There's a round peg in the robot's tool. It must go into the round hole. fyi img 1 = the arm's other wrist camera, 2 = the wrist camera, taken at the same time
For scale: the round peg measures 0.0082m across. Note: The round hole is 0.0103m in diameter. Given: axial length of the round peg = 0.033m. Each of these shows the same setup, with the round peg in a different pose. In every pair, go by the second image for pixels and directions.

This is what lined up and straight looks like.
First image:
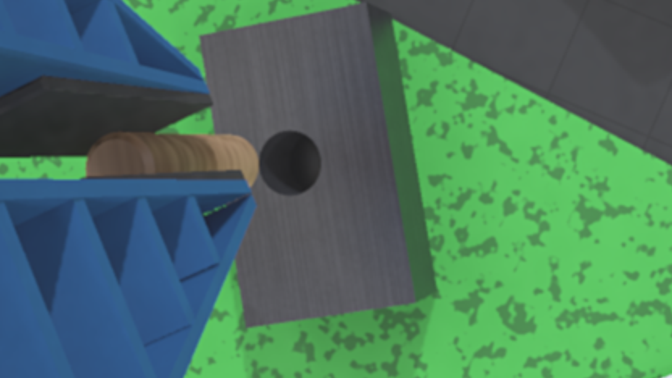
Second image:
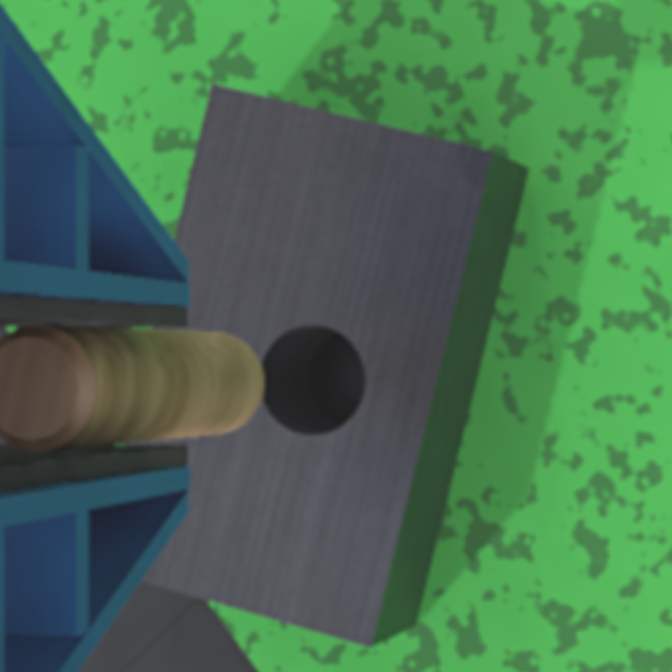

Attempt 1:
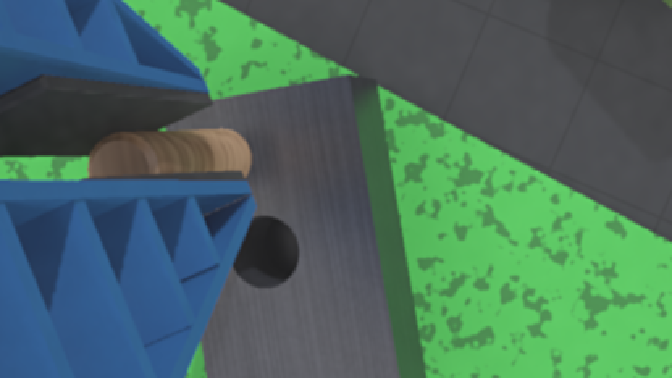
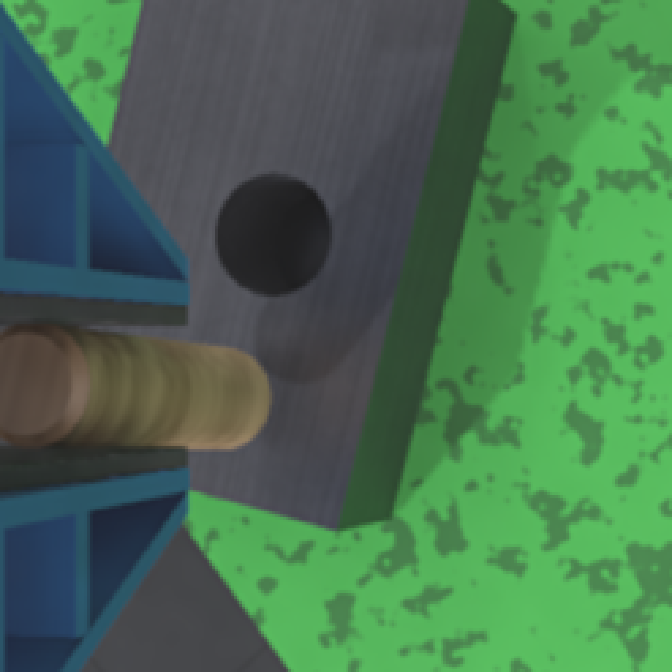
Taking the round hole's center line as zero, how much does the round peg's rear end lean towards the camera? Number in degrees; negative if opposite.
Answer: -1
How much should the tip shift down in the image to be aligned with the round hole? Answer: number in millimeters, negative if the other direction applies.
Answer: -13.7
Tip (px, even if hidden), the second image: (226, 398)
